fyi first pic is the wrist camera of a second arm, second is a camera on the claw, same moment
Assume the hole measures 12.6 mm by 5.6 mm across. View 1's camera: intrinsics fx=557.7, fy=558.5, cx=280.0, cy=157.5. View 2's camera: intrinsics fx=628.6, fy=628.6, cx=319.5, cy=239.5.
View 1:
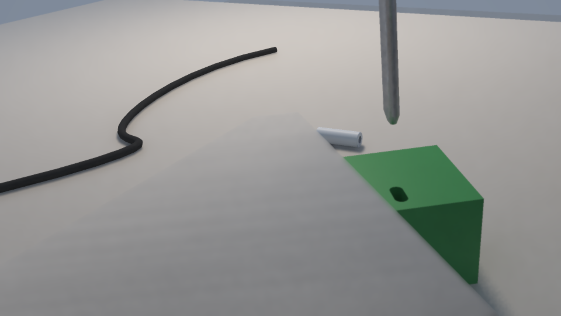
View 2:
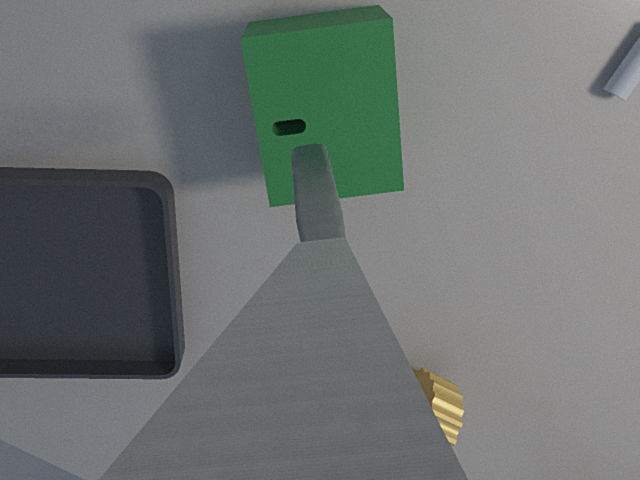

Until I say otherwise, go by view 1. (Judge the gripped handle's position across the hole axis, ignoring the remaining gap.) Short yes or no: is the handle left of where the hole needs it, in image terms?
Yes
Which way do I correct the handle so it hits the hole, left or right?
right
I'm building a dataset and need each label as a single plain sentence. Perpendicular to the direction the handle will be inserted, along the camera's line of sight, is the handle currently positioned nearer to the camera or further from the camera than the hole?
It is positioned further from the camera.
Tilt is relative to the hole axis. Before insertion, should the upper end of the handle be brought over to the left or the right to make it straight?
right
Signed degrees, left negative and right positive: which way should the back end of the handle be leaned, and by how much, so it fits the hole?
+2°
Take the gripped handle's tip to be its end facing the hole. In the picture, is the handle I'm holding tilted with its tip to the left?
No
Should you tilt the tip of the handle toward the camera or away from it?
away
